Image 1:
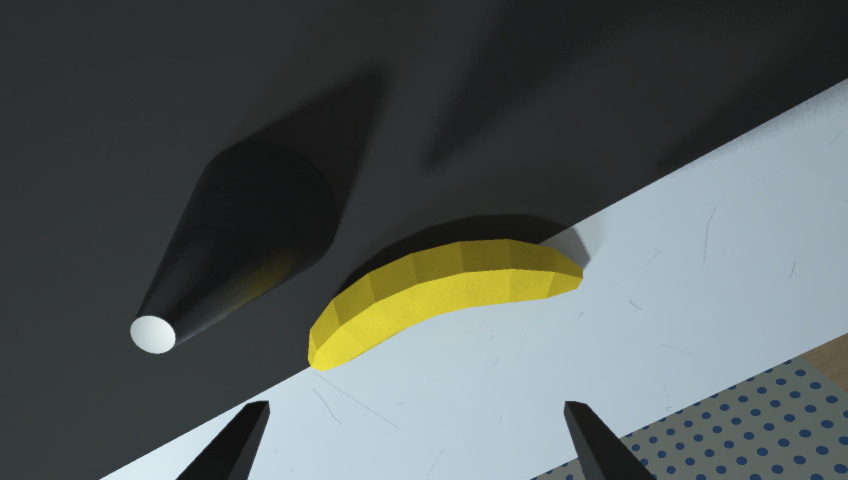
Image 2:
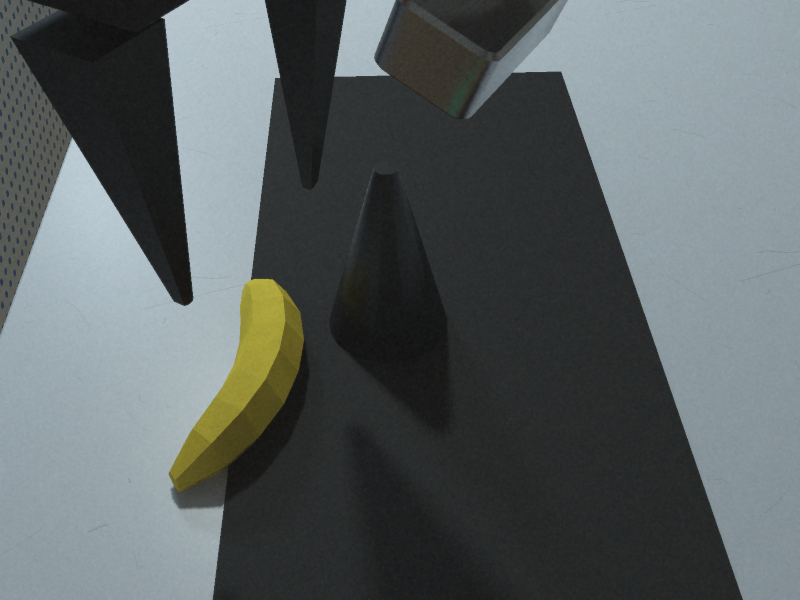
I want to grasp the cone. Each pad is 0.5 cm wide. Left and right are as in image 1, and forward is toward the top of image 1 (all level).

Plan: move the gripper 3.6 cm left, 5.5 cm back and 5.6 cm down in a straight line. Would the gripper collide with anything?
No.
